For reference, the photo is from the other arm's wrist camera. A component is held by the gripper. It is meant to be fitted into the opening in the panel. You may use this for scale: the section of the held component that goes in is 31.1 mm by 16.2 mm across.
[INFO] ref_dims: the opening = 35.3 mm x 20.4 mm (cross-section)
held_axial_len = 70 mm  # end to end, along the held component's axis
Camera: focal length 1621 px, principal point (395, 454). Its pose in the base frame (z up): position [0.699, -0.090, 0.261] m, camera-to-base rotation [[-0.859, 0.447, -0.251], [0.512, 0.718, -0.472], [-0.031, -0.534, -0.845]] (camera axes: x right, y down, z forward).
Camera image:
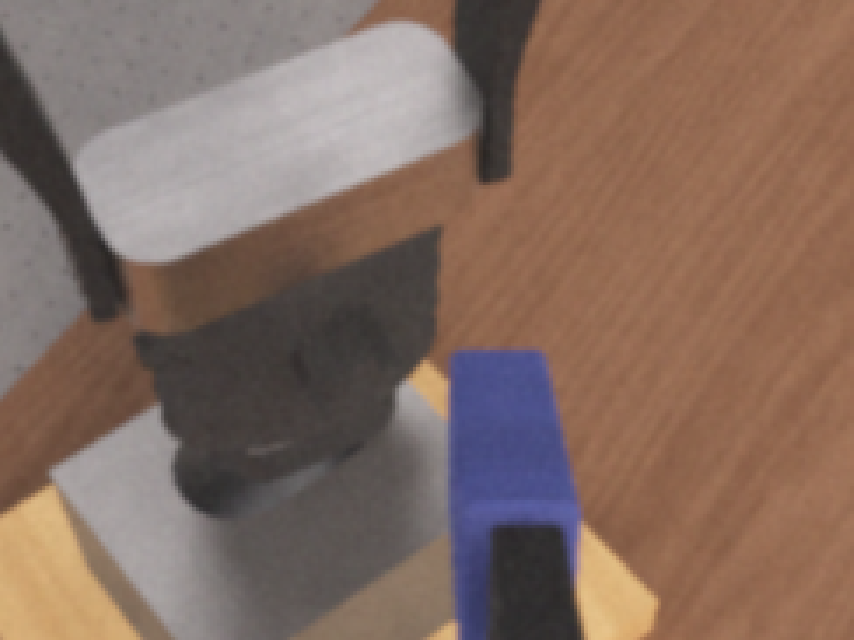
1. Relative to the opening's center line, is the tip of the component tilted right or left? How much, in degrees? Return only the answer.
1 deg left

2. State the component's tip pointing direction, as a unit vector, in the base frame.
[0.00, -0.08, -1.00]

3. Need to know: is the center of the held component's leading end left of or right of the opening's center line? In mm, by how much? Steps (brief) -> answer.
Tip at (305, 421), opening at (274, 439)
Gap along the axis ≈ 2.0 mm
Pushed straight in, it lands at (306, 428)
Its miss has a component of 33.7 px right
Scale that way ≈ 6.23 px/mm
Offset = 33.7 / 6.23 = 5.4 mm
Answer: 5.4 mm right

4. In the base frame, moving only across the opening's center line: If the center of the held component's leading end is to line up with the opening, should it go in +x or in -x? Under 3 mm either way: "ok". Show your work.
Move right ≈ -5.4 mm, along [-0.93, 0.36, 0.00]
Move away from the camera ≈ -1.2 mm, along [-0.36, -0.93, 0.00]
x: -5.4 × -0.93 + -1.2 × -0.36 = 5.5 mm
Answer: +x

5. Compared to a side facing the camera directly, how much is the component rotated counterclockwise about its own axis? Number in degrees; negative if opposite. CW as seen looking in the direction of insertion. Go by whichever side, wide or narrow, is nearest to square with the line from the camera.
22

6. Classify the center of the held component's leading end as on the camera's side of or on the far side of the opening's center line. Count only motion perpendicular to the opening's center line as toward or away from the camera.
Far side

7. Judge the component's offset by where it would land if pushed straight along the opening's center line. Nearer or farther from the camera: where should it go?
nearer

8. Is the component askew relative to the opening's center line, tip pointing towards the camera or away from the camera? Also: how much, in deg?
4 deg away

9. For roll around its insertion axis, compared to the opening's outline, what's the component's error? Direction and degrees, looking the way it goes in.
Clockwise 10°

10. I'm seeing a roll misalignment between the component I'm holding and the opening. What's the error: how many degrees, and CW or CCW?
10° CW

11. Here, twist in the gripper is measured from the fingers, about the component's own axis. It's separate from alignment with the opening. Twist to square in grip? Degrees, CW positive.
+4°

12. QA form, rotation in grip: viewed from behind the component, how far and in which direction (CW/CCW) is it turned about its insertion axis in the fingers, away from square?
4° CCW
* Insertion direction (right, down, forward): [0.03, 0.53, 0.84]
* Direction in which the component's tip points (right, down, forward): [-0.01, 0.48, 0.88]
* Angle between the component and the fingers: 4 deg
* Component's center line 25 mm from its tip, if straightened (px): (292, 327)
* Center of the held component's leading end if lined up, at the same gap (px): (273, 432)
